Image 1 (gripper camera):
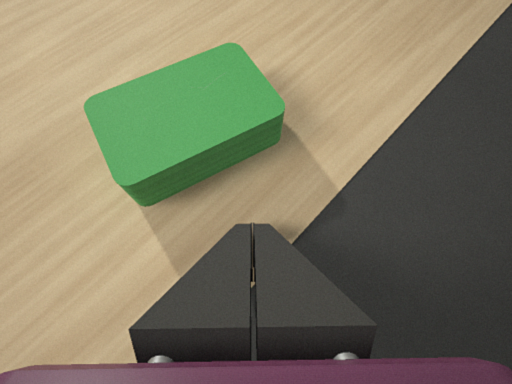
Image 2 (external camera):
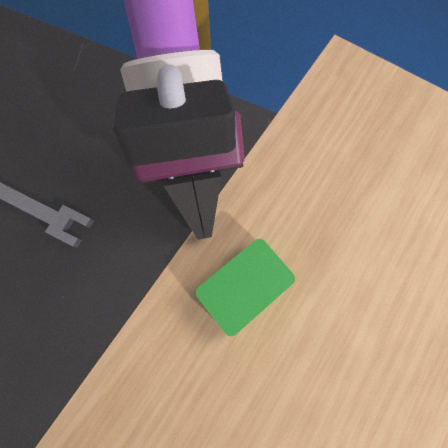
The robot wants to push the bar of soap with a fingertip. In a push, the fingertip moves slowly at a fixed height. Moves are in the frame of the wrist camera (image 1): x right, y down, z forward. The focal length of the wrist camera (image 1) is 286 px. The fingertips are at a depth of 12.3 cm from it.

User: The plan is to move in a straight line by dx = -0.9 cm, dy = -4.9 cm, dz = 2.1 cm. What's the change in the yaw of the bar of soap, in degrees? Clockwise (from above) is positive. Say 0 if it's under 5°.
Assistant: -20
